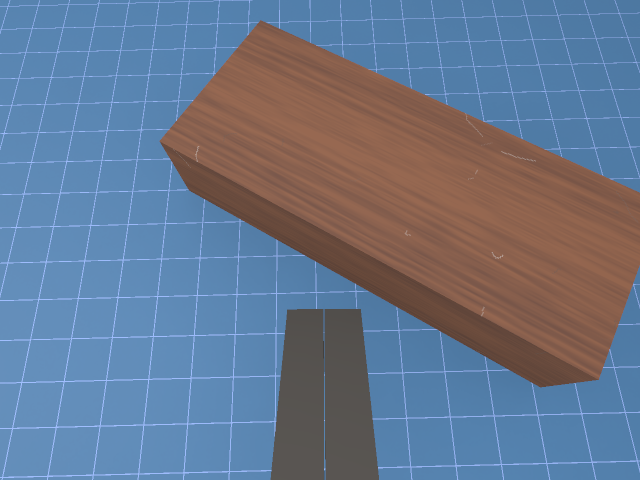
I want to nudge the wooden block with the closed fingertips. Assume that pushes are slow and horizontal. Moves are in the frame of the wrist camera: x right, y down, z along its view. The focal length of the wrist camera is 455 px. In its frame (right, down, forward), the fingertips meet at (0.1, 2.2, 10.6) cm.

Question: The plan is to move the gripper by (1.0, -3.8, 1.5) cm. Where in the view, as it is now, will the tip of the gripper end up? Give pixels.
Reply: (362, 177)

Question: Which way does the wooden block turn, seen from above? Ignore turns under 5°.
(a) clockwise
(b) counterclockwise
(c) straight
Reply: a

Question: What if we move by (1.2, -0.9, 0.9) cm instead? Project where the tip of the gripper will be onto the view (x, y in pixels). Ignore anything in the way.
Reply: (370, 288)

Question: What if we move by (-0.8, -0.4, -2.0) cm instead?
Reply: (280, 335)

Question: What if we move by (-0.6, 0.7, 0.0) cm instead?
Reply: (296, 363)
